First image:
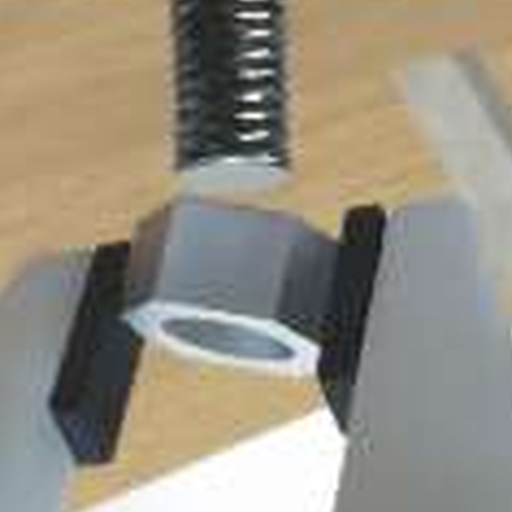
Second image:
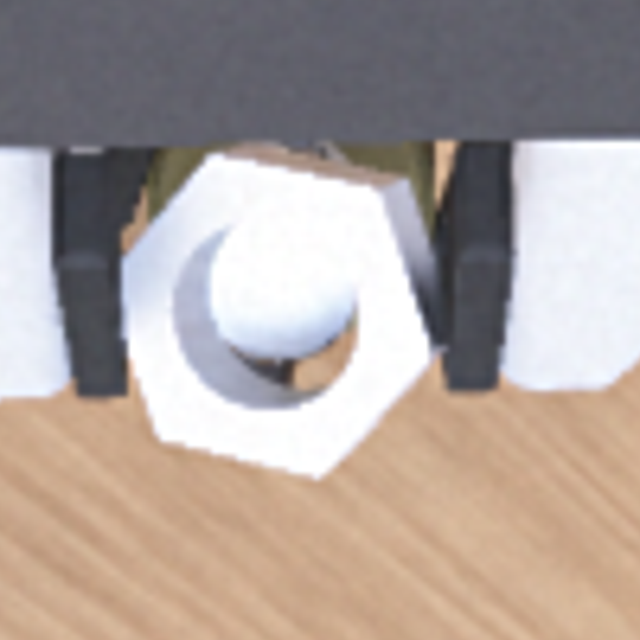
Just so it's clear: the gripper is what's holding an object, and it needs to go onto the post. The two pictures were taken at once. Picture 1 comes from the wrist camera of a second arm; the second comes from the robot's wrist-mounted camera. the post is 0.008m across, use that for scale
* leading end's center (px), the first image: (250, 236)
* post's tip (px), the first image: (232, 177)
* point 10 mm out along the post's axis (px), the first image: (236, 333)
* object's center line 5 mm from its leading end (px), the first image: (234, 312)
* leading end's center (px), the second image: (303, 295)
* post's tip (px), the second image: (278, 285)
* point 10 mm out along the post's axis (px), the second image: (269, 344)
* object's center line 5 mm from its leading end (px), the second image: (276, 310)
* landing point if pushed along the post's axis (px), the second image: (305, 273)
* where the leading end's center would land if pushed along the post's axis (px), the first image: (249, 173)
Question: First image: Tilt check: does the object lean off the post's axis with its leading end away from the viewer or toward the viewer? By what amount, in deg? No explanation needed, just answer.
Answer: away, 3°
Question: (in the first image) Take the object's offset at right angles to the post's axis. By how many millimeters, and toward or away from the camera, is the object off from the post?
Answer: 1 mm toward the camera.
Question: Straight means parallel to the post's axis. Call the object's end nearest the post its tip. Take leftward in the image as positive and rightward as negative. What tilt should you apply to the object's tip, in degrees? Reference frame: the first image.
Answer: 14°
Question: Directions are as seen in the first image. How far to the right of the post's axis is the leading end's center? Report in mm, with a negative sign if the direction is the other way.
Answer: 1
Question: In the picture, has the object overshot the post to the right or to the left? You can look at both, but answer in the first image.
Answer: It has overshot to the right.
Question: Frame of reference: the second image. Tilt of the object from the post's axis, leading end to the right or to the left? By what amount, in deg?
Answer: right, 12°
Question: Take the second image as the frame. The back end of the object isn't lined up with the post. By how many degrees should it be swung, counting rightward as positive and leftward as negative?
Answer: +12°
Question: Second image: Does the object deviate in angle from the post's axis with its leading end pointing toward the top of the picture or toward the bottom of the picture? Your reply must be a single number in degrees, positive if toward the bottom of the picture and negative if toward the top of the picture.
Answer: 7
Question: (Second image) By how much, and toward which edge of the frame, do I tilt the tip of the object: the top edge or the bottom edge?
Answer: 7° toward the top edge
